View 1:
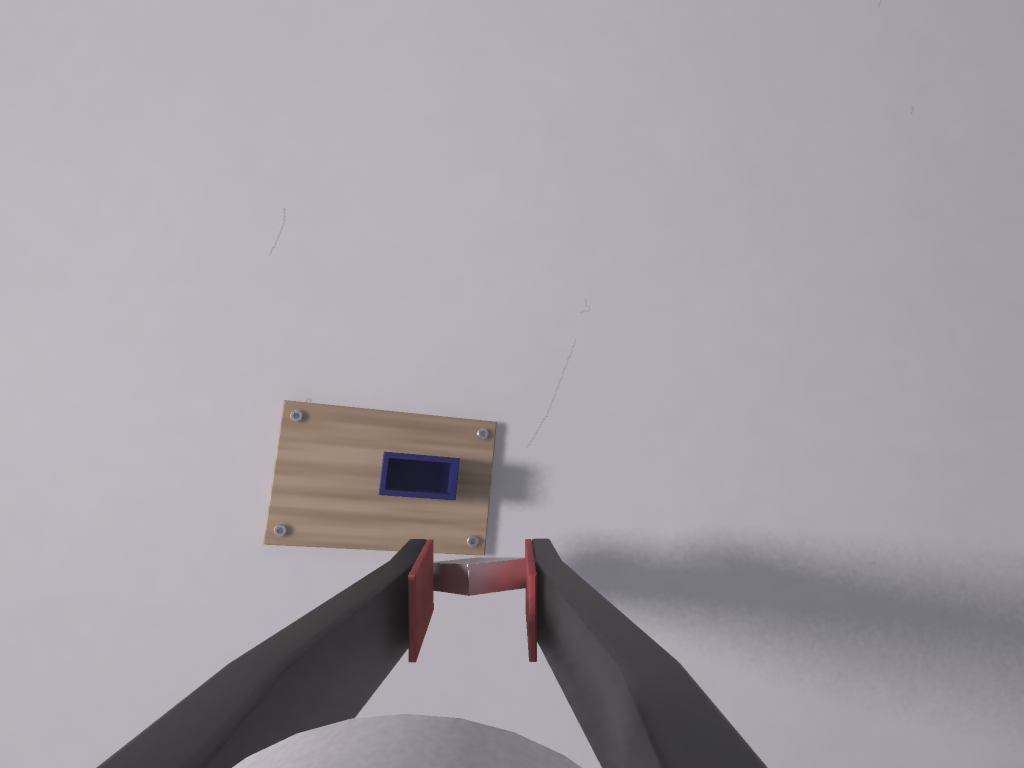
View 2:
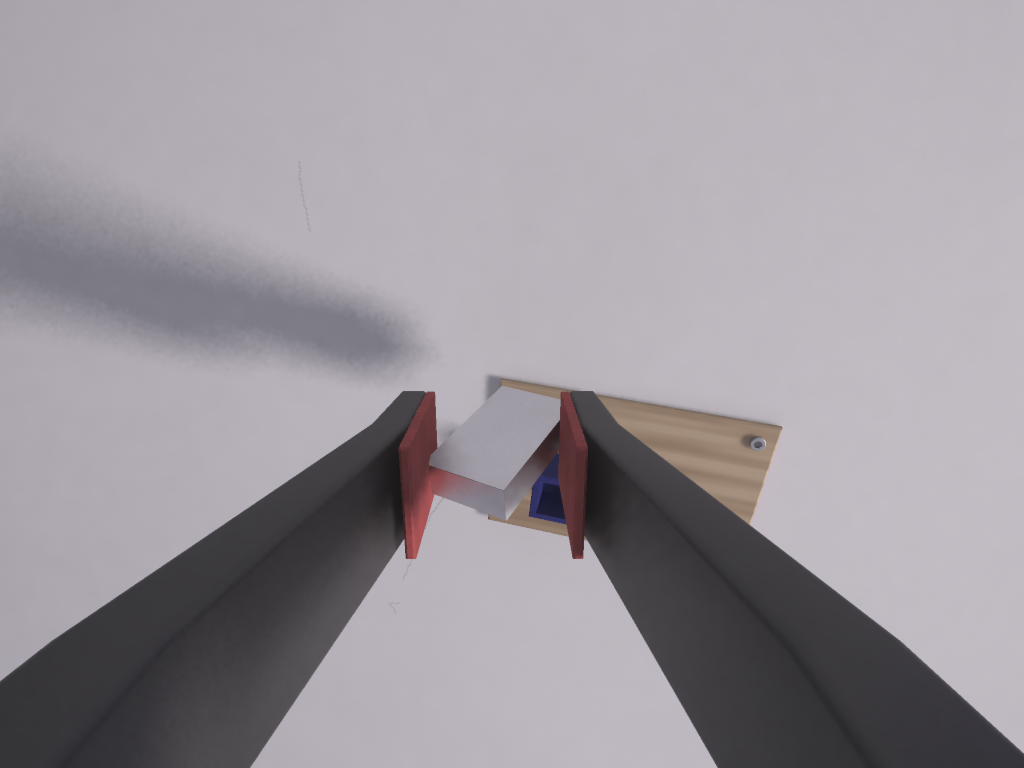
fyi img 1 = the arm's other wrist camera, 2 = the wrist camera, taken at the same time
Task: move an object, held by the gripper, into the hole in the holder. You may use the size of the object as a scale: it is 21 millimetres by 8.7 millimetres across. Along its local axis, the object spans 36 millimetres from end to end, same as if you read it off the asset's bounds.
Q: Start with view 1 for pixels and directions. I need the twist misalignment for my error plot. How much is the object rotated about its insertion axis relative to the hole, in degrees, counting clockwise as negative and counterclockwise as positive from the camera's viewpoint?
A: 6°
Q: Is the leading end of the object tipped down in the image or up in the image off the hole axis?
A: down
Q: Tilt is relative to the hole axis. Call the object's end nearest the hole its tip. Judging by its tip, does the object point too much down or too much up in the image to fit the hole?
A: down
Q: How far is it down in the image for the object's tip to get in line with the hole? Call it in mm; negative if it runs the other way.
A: -33.4
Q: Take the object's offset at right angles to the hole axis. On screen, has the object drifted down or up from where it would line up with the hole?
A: Down
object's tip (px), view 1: [452, 572]
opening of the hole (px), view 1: [420, 476]
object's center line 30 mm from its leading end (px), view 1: [491, 575]
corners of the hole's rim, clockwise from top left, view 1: [388, 457], [453, 463], [450, 494], [384, 489]
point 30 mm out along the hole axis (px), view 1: [425, 480]
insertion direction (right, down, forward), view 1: [-0.22, 0.12, 0.97]
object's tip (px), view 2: [537, 407]
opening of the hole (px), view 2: [577, 505]
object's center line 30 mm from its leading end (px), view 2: [477, 475]
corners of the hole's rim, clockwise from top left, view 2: [539, 481], [620, 498], [614, 529], [535, 513]
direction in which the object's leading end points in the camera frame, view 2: [0.49, -0.48, 0.73]
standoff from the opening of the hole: 5.3 mm
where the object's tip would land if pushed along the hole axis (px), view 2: [540, 399]
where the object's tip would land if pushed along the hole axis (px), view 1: [450, 569]
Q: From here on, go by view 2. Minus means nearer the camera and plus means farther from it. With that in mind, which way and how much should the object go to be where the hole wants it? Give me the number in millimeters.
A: +30.6 mm
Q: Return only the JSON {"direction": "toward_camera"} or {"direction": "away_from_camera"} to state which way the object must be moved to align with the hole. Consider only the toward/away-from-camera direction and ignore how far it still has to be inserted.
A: {"direction": "away_from_camera"}
